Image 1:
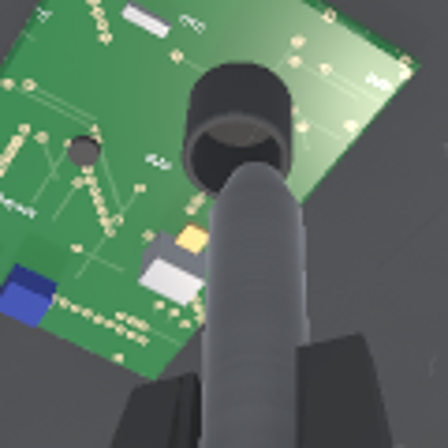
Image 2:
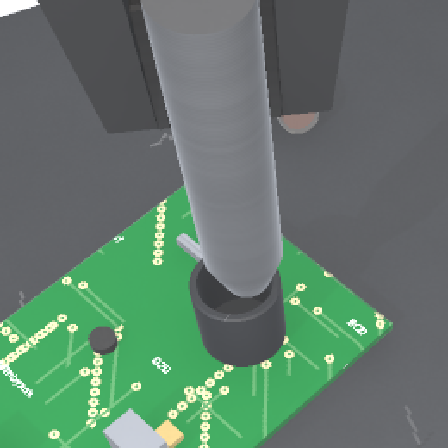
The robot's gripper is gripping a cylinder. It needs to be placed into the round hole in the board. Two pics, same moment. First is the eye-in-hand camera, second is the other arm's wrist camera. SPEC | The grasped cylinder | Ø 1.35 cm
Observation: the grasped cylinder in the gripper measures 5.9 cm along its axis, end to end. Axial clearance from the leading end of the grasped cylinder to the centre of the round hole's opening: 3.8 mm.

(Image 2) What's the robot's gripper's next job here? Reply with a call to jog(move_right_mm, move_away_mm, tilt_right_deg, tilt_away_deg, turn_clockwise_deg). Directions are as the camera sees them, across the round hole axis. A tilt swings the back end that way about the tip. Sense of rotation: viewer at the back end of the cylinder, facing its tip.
jog(-2.3, 2.4, 0, 5, 0)
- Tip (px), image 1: (255, 182)
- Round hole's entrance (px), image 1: (236, 160)
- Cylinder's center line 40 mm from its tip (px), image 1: (256, 389)
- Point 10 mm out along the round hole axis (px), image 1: (233, 199)
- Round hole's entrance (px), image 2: (234, 282)
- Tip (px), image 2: (247, 277)
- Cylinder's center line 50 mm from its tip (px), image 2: (209, 53)
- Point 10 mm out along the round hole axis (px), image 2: (228, 245)
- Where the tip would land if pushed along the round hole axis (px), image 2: (249, 291)
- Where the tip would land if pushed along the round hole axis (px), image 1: (256, 168)
